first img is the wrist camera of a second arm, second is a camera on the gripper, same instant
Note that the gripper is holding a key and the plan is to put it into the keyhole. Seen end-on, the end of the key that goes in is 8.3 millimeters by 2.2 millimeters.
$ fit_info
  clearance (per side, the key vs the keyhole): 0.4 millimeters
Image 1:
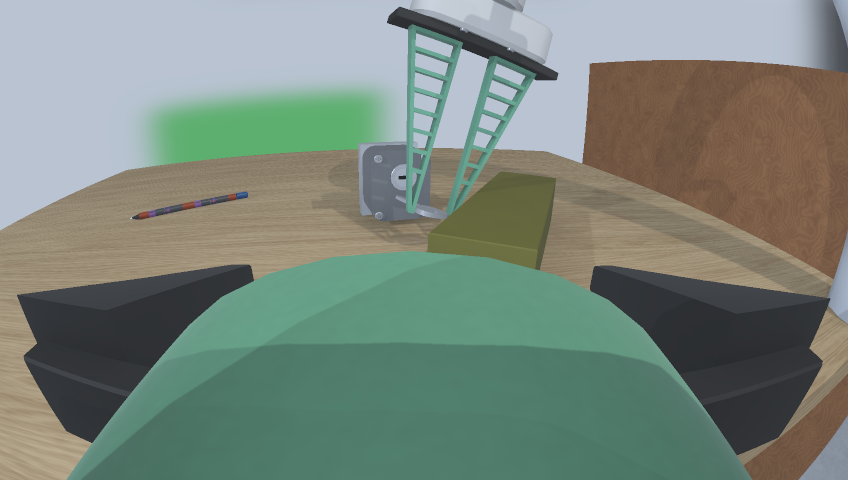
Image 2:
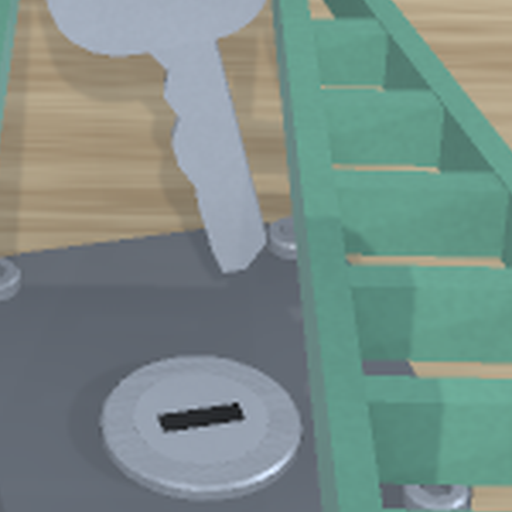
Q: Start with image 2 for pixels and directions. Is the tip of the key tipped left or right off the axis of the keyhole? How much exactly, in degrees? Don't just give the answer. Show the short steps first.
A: Tip at (234, 264)
30 mm back along its center line: (174, 38)
If it were straight, that would be at (245, 25)
The difference has a component of 70.4 px left
At about 9.68 px/mm, that's 70.4 / 9.68 = 7.3 mm
Its tail end leans asin(7.3 / 30) = 14° that way, so its tip points right
Answer: right, 14°
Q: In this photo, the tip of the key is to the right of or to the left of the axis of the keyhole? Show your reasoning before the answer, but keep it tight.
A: Tip at (234, 264), keyhole at (201, 417)
Gap along the axis ≈ 9.6 mm
Pushed straight in, it lands at (231, 334)
Its miss has a component of 26.2 px right
Scale that way ≈ 9.19 px/mm
Offset = 26.2 / 9.19 = 2.9 mm
Answer: right
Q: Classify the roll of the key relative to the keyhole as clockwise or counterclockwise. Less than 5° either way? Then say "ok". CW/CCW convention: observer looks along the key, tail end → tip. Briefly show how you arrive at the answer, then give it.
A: Across its tip, its midline runs from (223, 266) to (245, 262)
Matched to the keyhole, that would run from (223, 268) to (244, 260)
So it's rolled about 15° clockwise
Answer: clockwise
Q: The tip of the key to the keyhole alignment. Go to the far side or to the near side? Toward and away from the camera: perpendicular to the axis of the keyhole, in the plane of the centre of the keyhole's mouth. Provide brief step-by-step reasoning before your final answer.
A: Image 2: tip at (234, 264), keyhole at (201, 417)
Image 1: tip at (398, 196), keyhole at (404, 177)
Let g be the gap along the axis, d the offset away from image 2's camera, and s the offset to the right in image 2
s ≈ 2.9 mm
In image 2 it looks 16.5 mm out along the axis: 0.76 g + 0.65 d - 0.01 s = 16.5
In image 1 it looks 14.4 mm across the axis (down is positive): 0.95 d + 0.32 s = 14.4
Solving: g = 9.6 mm, d = 14.2 mm
Answer: near side
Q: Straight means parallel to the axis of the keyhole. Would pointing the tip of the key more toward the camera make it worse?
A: No
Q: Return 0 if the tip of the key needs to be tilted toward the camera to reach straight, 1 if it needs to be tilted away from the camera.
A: 0
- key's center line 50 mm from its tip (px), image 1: (436, 215)
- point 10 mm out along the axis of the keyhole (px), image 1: (407, 180)
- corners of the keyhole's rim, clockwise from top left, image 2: (156, 415), (238, 402), (246, 420), (163, 433)
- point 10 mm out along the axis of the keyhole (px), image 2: (204, 341)
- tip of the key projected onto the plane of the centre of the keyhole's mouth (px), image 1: (395, 193)
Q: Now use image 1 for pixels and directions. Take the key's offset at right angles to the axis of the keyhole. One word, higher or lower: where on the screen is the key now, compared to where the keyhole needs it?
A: lower
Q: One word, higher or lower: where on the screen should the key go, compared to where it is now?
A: higher
